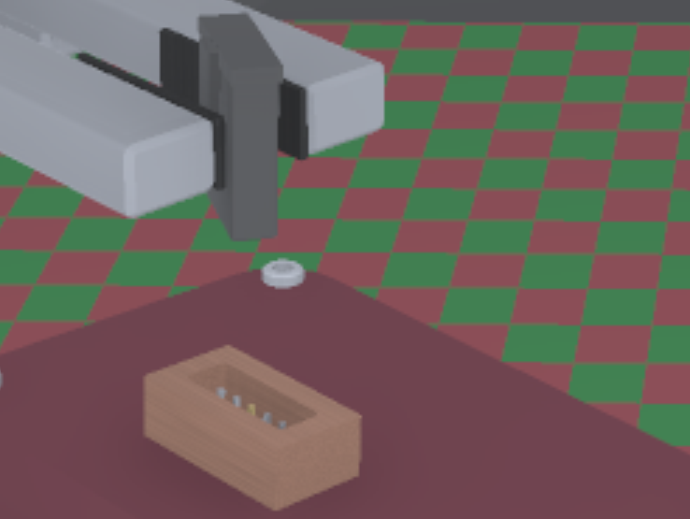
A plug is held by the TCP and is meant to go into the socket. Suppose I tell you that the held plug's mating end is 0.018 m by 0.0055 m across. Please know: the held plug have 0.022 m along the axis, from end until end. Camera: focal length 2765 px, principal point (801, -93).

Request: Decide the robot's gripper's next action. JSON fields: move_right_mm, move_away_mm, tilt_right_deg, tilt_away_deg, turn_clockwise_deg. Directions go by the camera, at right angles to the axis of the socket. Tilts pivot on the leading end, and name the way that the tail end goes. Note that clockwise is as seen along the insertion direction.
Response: {"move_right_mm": 2.0, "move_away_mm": 4.7, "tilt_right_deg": 1, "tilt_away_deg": -1, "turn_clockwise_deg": -27}
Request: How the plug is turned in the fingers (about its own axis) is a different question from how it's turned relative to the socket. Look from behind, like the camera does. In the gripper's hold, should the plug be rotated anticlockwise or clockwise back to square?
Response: It should be rotated anticlockwise by 26.7 degrees.
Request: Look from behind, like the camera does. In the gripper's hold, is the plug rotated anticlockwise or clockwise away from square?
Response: It's rotated clockwise by 26.7 degrees.
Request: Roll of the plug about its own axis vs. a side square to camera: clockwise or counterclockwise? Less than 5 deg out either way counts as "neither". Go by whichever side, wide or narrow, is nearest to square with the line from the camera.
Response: Counterclockwise
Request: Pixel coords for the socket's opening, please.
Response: (251, 395)
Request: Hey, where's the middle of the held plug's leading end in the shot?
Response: (238, 211)
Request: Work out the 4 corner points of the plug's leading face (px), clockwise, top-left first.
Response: (201, 186), (245, 182), (278, 238), (231, 243)
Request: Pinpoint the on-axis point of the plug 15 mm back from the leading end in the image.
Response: (239, 94)
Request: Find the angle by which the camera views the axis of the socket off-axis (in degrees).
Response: 62.8
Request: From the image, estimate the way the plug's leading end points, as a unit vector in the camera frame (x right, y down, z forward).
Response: [-0.06, 0.96, 0.28]
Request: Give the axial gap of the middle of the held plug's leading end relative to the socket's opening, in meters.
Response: 0.0268
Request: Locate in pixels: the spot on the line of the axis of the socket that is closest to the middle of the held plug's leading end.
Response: (255, 196)
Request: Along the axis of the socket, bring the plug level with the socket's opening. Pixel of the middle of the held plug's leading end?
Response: (235, 413)
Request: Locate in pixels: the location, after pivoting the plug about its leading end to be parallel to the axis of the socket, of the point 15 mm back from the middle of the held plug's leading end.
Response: (240, 95)
